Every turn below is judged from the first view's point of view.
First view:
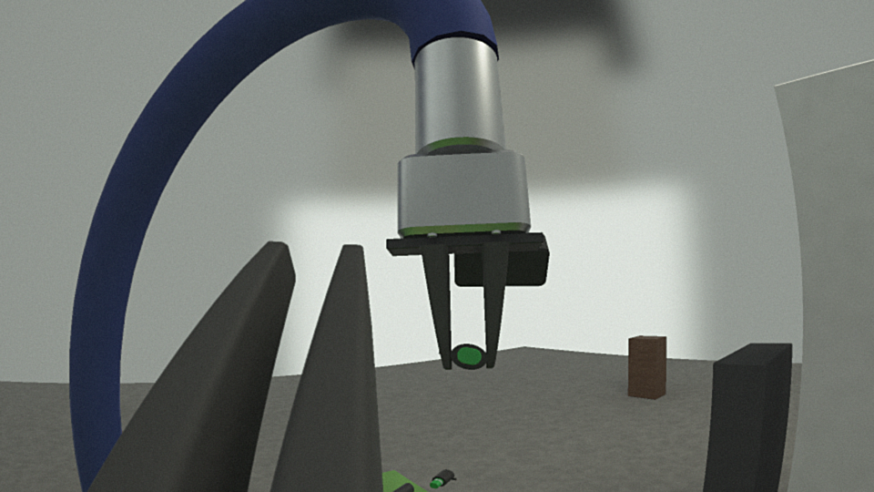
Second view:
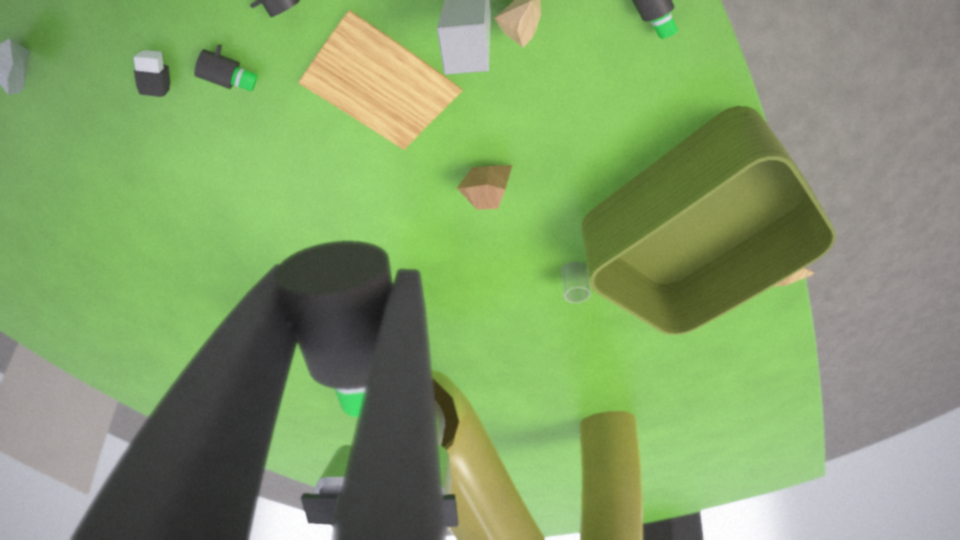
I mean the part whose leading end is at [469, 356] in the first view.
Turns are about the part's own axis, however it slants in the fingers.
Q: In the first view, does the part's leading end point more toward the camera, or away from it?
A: Toward
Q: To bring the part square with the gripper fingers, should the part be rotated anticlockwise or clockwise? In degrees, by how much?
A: Anticlockwise, 13°
